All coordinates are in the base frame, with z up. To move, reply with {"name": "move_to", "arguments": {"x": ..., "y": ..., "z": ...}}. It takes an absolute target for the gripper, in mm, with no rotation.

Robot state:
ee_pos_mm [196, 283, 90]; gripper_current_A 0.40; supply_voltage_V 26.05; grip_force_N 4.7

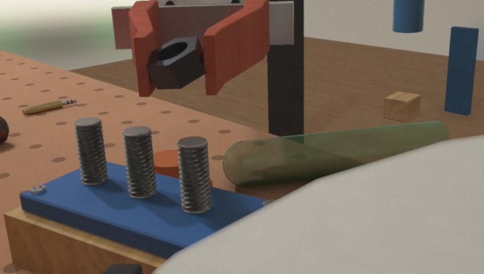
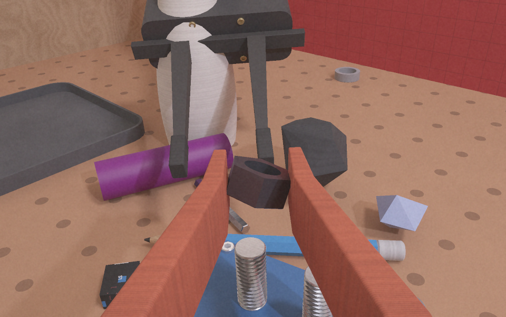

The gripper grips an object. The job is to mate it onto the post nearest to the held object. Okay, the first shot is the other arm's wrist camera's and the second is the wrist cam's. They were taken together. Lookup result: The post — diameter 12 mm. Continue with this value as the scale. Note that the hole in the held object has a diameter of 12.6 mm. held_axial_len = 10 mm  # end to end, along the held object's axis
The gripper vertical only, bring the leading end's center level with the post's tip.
{"name": "move_to", "arguments": {"x": 196, "y": 283, "z": 65}}

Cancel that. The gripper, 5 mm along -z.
{"name": "move_to", "arguments": {"x": 196, "y": 283, "z": 85}}

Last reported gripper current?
0.40 A
